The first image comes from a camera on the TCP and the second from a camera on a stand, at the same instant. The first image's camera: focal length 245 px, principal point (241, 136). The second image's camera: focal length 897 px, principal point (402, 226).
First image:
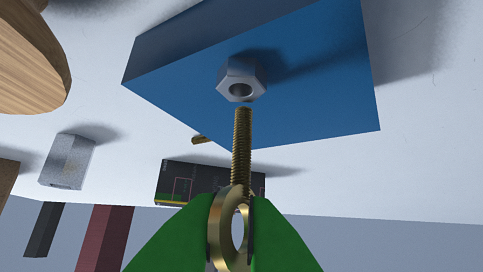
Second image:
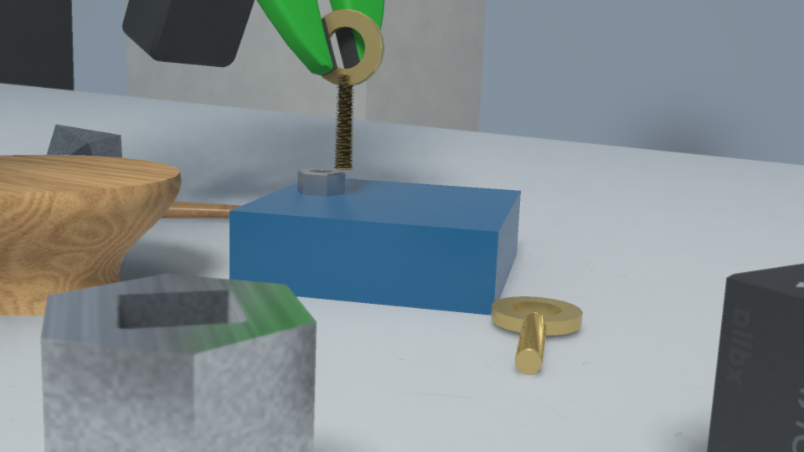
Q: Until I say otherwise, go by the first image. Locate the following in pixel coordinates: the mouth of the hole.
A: (240, 90)
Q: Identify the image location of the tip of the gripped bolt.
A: (243, 110)
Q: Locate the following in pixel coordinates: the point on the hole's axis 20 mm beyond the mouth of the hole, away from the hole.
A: (236, 153)
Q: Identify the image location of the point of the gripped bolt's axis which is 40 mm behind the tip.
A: (237, 242)
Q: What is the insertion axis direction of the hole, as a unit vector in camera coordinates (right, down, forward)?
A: [0.06, -0.91, 0.41]
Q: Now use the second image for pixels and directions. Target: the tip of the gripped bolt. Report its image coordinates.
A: (343, 168)
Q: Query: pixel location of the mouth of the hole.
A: (321, 170)
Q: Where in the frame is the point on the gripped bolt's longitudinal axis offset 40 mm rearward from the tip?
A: (346, 35)
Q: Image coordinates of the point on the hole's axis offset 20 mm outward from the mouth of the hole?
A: (323, 106)
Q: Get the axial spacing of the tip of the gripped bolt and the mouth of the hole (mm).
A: 1.6 mm
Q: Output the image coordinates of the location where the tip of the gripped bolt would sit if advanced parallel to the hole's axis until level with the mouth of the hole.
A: (343, 174)
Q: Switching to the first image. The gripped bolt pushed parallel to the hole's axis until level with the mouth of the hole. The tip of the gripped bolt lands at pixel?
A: (244, 106)
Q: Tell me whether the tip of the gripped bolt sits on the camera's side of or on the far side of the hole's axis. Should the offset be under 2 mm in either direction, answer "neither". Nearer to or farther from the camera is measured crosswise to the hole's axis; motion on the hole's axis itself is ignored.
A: Far side
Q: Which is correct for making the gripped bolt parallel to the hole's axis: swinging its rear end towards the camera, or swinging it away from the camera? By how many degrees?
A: Away, 1.2°
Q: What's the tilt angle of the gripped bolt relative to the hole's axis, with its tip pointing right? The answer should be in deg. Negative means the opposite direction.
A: -0.7
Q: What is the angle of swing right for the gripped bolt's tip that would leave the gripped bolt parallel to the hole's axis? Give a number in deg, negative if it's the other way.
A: 0.7
